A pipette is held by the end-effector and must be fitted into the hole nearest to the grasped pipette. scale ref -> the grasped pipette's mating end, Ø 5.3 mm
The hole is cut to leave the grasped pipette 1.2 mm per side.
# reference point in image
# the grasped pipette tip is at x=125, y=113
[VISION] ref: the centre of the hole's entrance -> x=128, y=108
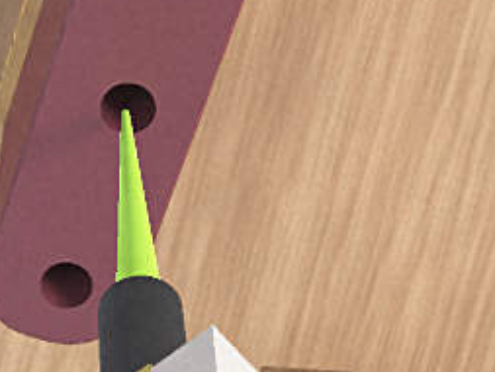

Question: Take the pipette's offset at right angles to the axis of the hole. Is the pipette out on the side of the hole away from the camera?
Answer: Yes
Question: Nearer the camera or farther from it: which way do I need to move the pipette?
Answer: Nearer the camera.
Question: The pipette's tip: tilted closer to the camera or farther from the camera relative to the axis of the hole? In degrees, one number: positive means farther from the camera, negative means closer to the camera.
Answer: -2
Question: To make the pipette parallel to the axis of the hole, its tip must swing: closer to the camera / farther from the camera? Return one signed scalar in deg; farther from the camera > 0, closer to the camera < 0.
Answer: 2
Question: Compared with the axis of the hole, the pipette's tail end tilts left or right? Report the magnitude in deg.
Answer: 2 deg right
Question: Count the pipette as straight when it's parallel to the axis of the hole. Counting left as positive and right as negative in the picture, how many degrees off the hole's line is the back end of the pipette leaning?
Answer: -2°
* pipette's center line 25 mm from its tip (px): x=131, y=201
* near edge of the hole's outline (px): x=127, y=82
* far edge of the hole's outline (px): x=128, y=134
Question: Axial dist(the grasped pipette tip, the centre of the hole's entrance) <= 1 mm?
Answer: yes
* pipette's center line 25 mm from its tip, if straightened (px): x=126, y=196
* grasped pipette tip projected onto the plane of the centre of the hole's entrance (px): x=125, y=113
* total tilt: 2 deg
